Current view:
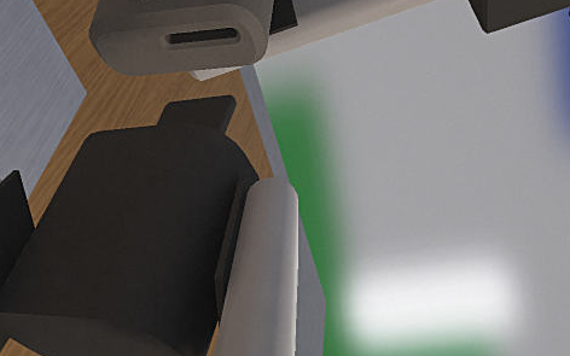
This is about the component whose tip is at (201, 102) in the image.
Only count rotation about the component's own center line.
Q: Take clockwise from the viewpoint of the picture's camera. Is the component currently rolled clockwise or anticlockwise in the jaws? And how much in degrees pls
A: anticlockwise, 20.4°
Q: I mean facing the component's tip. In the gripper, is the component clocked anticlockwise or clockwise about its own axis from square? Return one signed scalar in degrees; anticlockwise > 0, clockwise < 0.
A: -20.4
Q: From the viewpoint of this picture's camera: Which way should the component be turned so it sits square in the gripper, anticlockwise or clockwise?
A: clockwise
